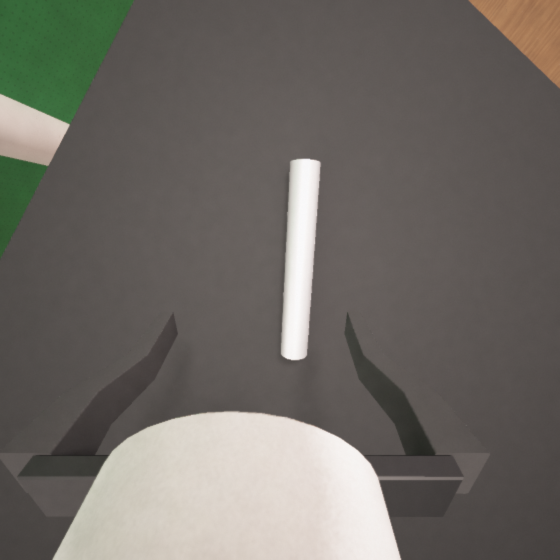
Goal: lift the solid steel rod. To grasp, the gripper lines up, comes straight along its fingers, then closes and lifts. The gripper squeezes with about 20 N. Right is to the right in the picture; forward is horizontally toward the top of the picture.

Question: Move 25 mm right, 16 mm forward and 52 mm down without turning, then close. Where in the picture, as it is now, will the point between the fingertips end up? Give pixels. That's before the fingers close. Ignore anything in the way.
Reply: (302, 271)

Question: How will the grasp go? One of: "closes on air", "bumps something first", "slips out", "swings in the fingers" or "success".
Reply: success

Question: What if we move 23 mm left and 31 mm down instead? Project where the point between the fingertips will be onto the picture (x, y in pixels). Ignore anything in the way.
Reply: (226, 304)

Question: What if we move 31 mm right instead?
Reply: (323, 323)
